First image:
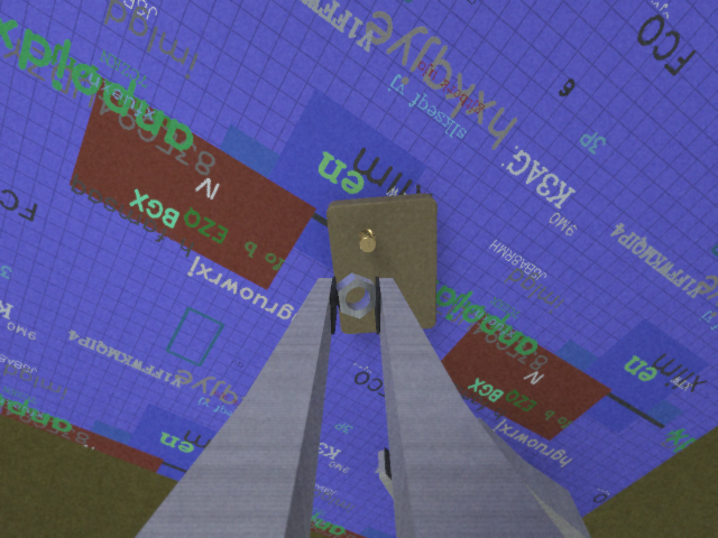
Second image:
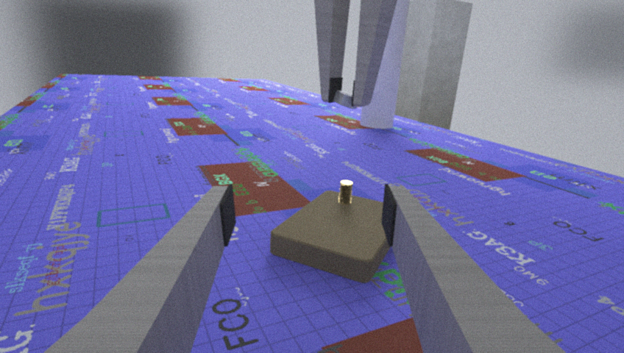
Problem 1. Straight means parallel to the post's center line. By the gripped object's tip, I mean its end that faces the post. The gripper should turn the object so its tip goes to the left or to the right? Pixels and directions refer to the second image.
So the tip goes to the right.
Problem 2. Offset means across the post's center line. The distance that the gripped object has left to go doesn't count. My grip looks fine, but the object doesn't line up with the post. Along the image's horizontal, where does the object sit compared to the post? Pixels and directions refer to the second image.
To the left of it.
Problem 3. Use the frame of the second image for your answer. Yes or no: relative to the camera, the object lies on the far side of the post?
Yes
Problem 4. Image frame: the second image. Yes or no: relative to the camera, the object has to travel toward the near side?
Yes
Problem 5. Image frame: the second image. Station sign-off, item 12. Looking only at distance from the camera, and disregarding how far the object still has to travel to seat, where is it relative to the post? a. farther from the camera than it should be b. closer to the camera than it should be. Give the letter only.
a
